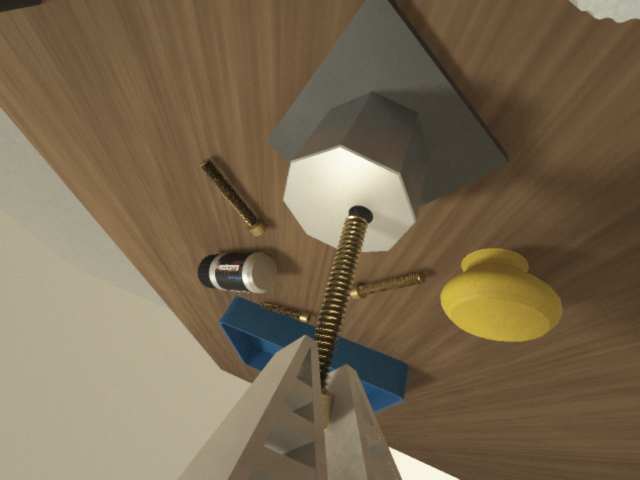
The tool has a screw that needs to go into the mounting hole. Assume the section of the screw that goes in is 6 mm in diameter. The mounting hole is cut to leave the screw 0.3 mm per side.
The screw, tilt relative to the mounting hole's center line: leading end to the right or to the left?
Left
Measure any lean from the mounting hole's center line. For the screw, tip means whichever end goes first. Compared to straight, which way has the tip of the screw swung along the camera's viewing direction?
Toward the camera
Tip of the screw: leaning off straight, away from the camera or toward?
Toward
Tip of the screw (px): (356, 221)
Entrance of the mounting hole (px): (360, 215)
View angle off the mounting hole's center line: 45°
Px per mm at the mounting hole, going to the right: 3.9
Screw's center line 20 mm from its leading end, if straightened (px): (331, 287)
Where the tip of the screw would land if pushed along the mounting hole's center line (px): (358, 216)
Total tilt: 16°
